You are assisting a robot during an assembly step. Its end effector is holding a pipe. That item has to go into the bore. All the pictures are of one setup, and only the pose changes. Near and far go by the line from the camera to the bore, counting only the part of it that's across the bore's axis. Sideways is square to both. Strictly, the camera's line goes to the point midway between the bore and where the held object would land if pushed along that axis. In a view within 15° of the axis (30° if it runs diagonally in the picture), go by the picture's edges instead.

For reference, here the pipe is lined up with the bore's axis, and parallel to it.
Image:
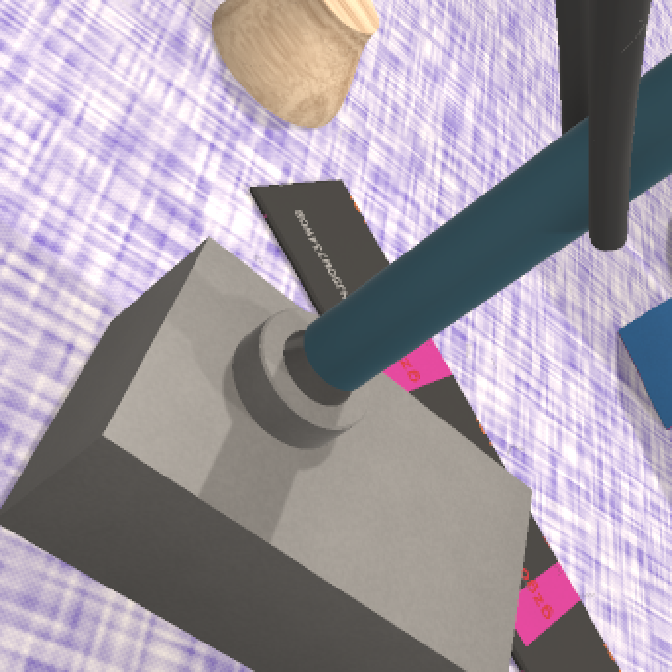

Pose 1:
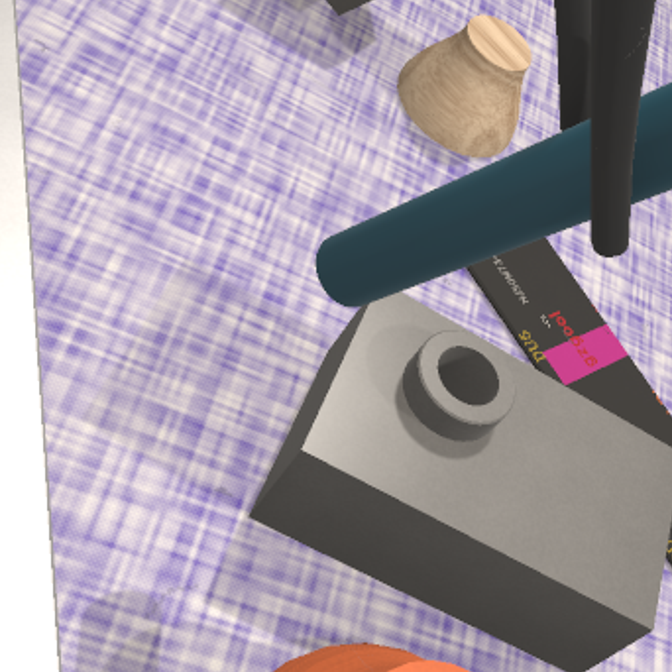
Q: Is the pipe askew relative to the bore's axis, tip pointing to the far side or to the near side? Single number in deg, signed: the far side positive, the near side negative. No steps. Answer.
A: 5

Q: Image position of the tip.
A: (347,270)

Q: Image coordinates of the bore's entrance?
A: (468,375)

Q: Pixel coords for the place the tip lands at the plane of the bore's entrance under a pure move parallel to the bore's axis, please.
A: (293,348)

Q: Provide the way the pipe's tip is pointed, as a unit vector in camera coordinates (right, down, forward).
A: [-0.75, 0.20, 0.64]

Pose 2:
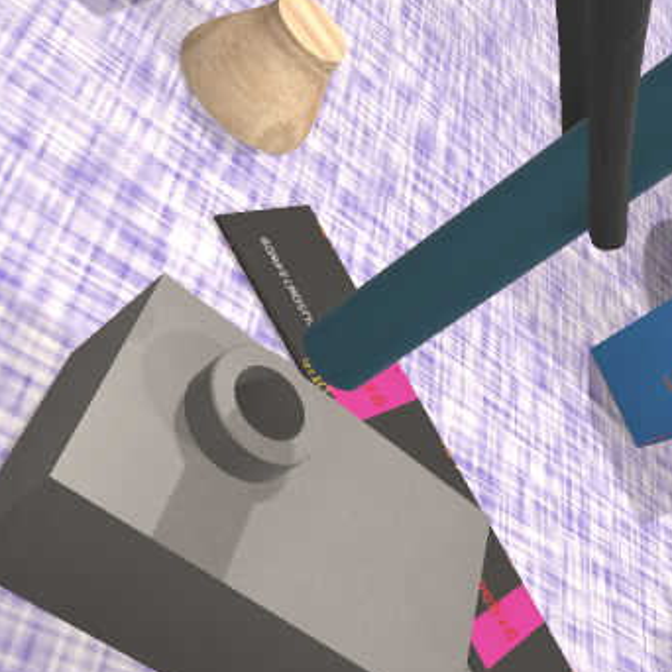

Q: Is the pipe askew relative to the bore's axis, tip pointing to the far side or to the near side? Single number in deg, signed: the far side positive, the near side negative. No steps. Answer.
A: 0

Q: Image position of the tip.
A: (335,355)

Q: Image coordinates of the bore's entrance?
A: (270,402)

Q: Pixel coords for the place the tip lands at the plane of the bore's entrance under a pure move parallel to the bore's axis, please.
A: (278,396)

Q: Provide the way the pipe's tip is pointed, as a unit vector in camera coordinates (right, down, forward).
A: [-0.75, 0.46, 0.47]

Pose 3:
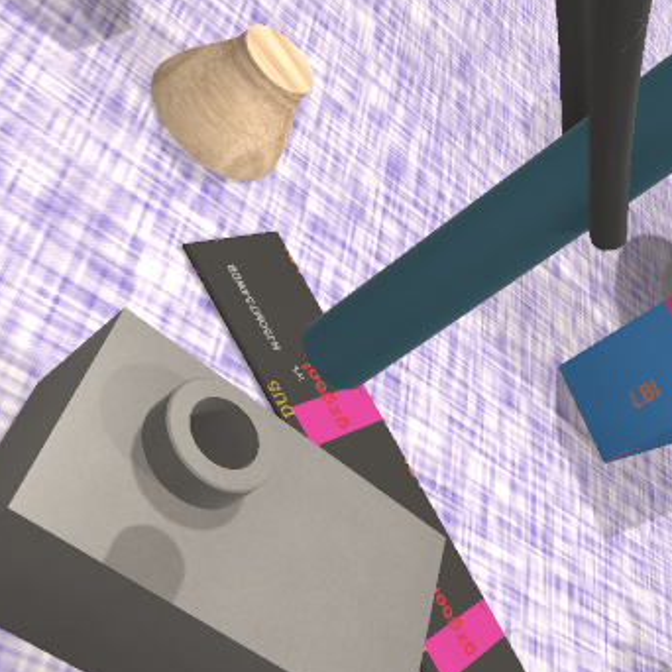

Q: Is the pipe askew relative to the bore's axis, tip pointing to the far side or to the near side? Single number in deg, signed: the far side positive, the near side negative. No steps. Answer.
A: 0

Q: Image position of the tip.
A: (335,354)

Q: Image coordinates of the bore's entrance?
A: (225,432)

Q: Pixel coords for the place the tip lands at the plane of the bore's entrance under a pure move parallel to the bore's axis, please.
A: (226,433)

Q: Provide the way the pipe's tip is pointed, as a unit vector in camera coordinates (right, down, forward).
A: [-0.75, 0.46, 0.47]
